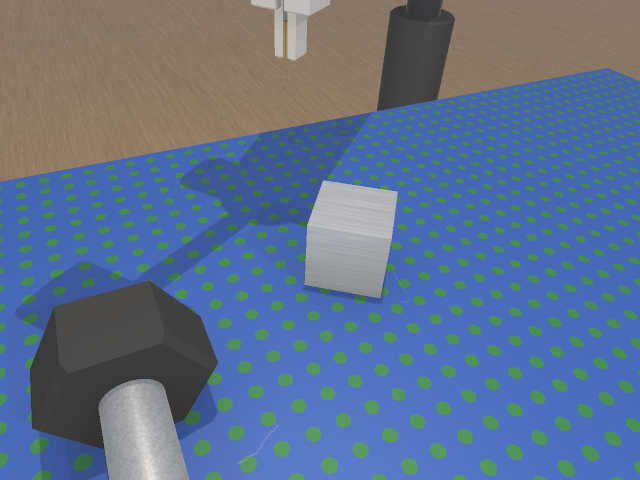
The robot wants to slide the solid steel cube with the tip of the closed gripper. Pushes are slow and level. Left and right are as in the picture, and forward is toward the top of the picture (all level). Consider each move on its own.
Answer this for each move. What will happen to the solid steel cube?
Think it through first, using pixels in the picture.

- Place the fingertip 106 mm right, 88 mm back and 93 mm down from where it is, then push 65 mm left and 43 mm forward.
Center of mass: [351, 238]
Path: [463, 279] to [349, 229]
Looking along the push, its line passes 25 mm right of the center of mass.
Pushing on the right turns it counterclockwise.
Answer: It slides, and turns counterclockwise by about 55° (seen from above).

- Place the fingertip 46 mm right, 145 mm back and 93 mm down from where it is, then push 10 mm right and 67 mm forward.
Center of mass: [351, 238]
Path: [367, 356] to [375, 263]
Looking along the push, its line passes 16 mm right of the center of mass.
Pushing on the right turns it counterclockwise.
Answer: It slides, and turns counterclockwise by about 20° (seen from above).
